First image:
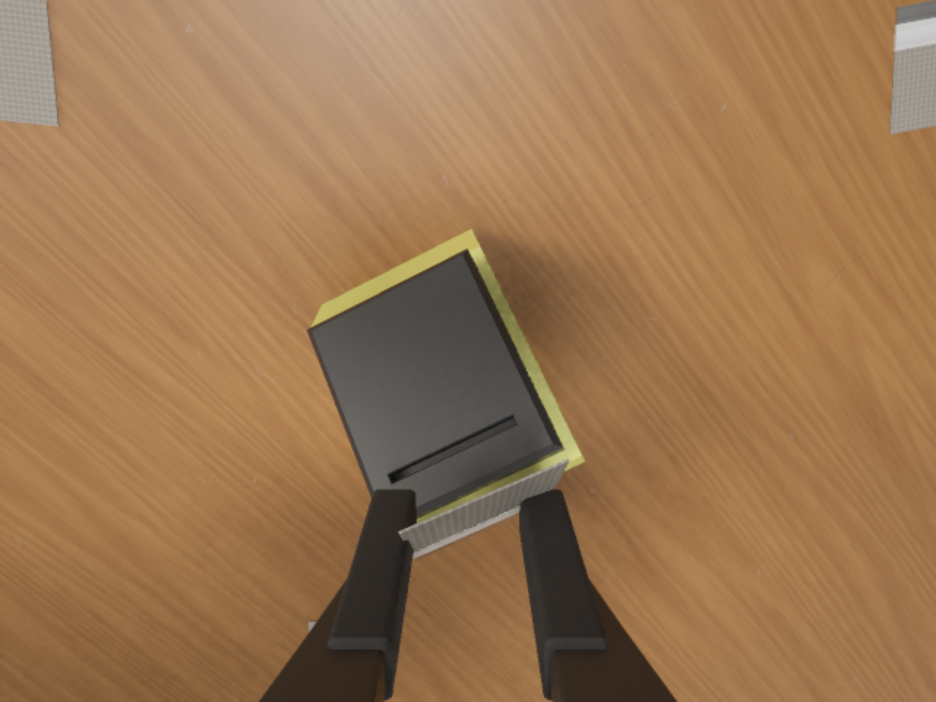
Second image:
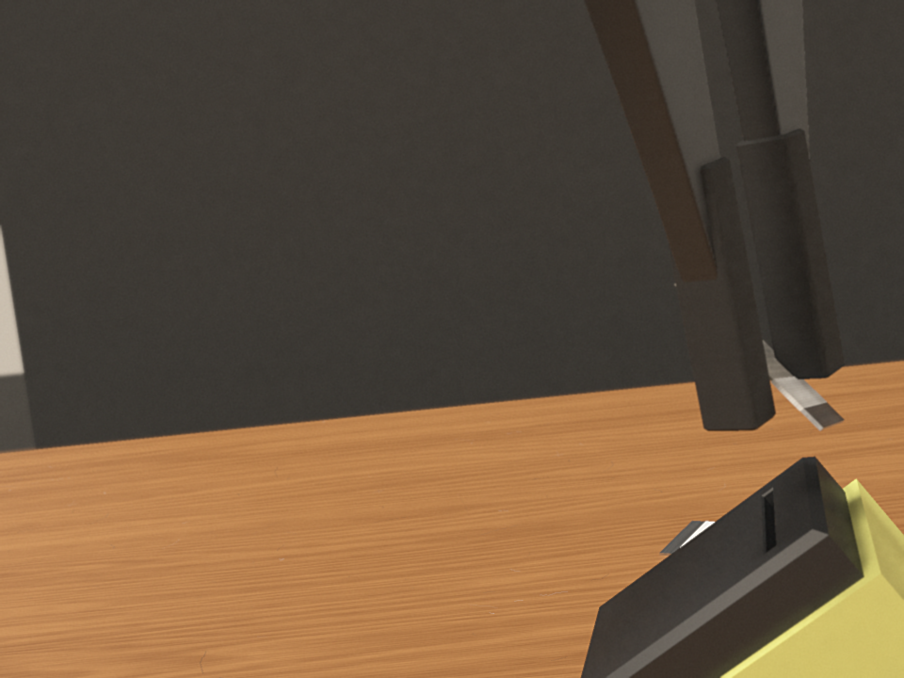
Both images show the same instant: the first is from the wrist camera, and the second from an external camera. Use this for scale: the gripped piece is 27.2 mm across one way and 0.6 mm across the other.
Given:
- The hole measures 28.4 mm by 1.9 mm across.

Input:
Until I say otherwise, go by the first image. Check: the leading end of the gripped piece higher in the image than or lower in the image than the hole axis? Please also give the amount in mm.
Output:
15.5 mm lower
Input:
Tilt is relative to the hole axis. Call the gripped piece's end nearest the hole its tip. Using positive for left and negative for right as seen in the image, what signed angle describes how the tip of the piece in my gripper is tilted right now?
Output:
11°
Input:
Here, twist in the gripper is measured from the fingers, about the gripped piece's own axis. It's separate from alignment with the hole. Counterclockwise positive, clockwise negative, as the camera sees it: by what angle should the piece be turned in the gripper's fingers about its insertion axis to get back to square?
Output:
-23°
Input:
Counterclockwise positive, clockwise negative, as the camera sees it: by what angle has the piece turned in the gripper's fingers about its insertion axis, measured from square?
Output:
23°
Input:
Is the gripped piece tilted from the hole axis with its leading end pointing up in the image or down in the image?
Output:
Down
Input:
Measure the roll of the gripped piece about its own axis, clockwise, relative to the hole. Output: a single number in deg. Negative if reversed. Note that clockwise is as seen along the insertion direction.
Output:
0
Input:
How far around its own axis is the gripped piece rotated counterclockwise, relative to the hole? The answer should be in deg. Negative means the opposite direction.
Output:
0
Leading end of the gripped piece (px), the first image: (481,530)
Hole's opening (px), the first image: (451,449)
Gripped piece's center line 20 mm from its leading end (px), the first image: (484,509)
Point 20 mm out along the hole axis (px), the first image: (426,443)
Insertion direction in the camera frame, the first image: [0.20, 0.20, 0.96]
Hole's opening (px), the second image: (768,519)
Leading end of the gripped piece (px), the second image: (833,425)
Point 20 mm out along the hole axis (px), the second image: (686,422)
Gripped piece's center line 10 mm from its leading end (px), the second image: (786,378)
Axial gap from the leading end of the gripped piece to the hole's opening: 5.8 mm
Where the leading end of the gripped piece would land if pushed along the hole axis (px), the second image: (857,453)
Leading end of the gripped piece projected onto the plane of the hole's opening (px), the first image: (487,528)
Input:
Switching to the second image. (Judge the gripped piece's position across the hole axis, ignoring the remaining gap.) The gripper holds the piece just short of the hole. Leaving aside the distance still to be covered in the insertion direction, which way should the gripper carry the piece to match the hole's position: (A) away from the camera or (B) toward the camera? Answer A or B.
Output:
A
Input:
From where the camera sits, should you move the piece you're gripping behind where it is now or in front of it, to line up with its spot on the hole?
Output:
Behind
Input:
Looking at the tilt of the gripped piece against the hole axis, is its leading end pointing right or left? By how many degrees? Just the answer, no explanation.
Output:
5° right
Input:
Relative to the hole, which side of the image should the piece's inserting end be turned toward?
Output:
Left
